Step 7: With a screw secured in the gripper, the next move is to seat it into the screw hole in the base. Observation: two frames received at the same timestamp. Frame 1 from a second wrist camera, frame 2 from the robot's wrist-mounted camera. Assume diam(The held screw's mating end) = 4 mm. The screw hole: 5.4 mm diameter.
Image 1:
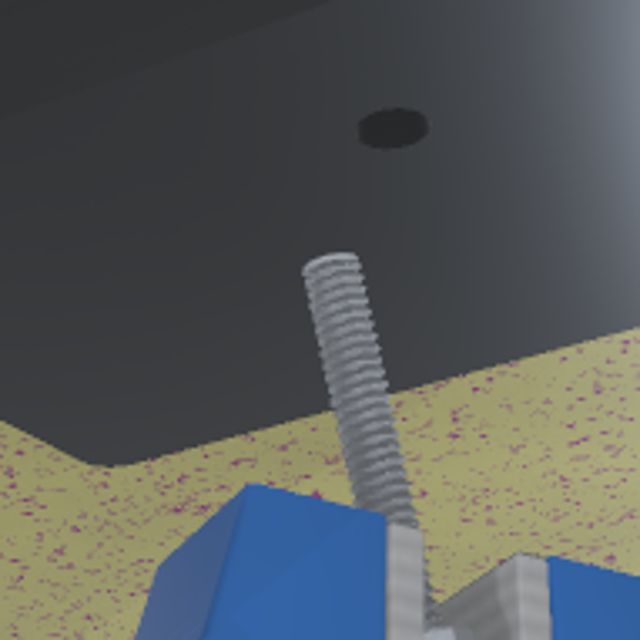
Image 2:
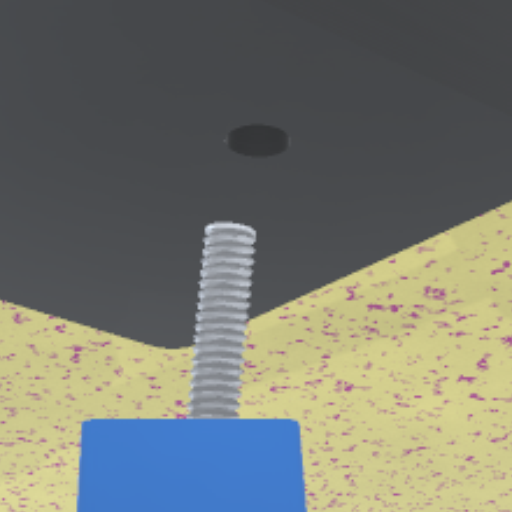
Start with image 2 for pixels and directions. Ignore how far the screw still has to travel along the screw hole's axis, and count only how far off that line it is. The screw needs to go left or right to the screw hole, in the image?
Right

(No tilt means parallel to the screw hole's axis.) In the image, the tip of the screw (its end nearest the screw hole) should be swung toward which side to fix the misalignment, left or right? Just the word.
left

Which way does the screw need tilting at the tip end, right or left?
Left

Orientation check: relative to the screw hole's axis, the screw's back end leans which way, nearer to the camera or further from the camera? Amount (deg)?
further, 10°

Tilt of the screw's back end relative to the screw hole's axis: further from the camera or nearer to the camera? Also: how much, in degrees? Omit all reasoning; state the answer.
further, 10°

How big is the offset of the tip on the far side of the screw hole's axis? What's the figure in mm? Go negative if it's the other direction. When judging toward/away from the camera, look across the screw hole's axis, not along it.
-4.8

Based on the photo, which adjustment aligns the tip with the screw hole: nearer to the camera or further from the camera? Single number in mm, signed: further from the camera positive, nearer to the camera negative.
4.8
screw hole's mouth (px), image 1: (392, 129)
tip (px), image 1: (330, 263)
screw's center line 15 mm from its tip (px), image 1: (379, 485)
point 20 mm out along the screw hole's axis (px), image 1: (423, 395)
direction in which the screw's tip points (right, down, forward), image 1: [-0.22, -0.89, 0.39]
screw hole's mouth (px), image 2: (258, 141)
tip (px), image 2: (230, 228)
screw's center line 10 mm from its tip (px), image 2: (217, 361)
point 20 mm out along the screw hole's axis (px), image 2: (253, 375)
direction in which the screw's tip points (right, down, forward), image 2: [0.11, -0.94, 0.34]
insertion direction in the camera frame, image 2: [0.05, -0.86, 0.50]
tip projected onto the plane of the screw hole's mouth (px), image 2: (234, 110)
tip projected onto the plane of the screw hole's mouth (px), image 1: (318, 131)

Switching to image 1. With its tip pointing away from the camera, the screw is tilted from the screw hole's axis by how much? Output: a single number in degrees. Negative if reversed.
-9

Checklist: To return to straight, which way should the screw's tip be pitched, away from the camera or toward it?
The tip should be pitched 9° away from the camera.
